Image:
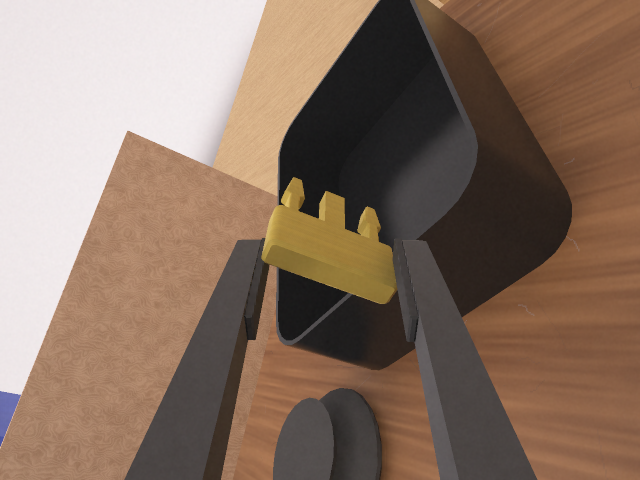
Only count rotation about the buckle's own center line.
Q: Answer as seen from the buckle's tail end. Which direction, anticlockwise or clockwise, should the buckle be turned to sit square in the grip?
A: anticlockwise
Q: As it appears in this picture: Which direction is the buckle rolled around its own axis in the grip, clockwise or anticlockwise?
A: clockwise
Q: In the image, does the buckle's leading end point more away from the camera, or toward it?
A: away
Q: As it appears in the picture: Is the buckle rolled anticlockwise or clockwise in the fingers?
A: clockwise
